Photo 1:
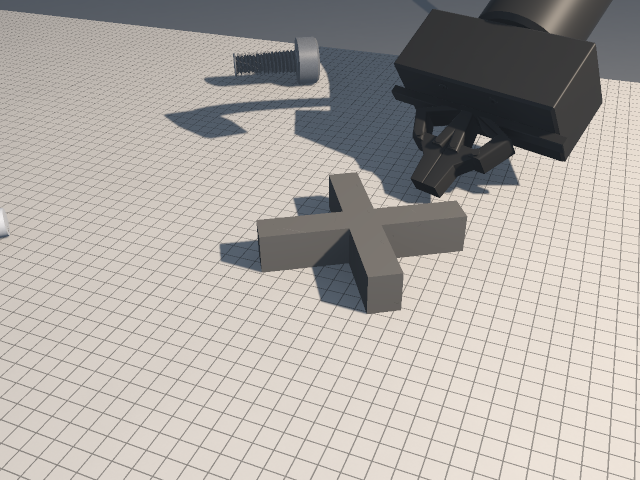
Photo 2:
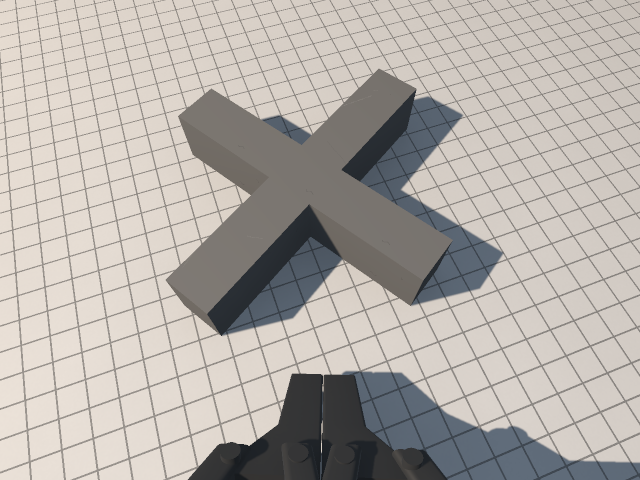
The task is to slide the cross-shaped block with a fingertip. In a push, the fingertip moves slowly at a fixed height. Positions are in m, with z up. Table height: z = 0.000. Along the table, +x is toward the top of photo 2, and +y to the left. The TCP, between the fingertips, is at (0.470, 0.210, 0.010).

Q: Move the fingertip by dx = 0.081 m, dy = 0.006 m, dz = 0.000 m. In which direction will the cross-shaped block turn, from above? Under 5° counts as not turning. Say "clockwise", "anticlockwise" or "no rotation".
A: no rotation
